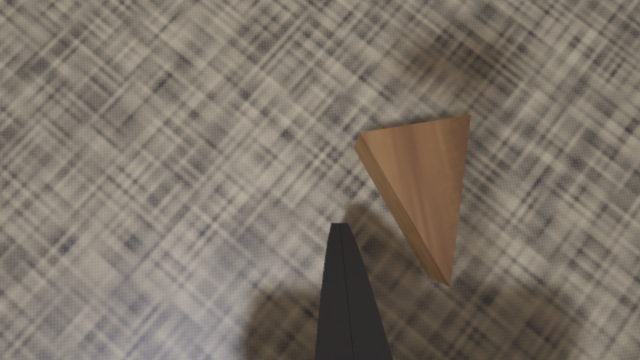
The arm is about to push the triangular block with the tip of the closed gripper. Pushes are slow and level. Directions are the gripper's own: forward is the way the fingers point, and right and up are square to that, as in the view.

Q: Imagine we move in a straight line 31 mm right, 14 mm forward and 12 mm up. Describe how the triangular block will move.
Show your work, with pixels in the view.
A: The push goes from [338, 230] to [414, 182].
In the view, it goes mostly right.
The center of mass is at [417, 180]. Projected to the push's height, it's at [421, 178].
The push's line passes through the center of mass.
Pushing right, through the center of mass, slides it with almost no turn.
Answer: It slides along with almost no turn.
